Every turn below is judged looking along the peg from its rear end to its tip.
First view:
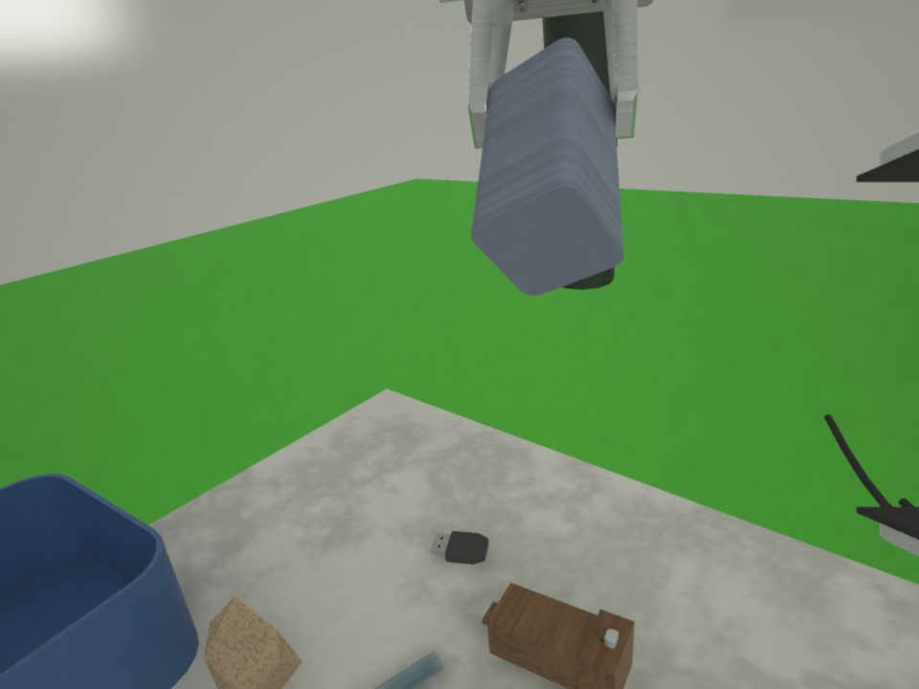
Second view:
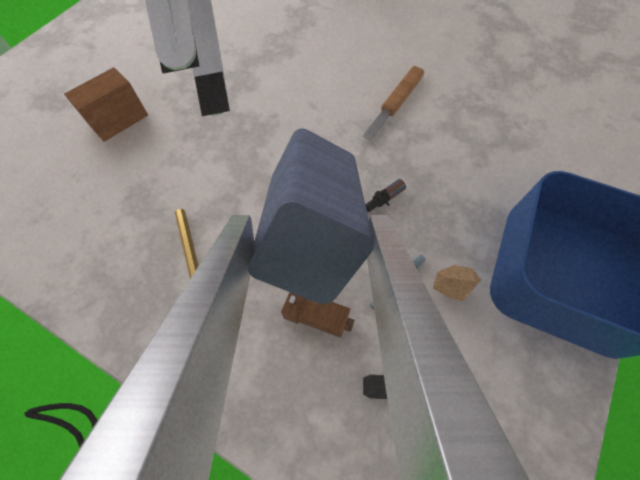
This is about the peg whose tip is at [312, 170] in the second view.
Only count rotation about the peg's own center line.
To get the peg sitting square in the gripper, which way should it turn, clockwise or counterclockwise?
Counterclockwise
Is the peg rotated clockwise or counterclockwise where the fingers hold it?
Clockwise
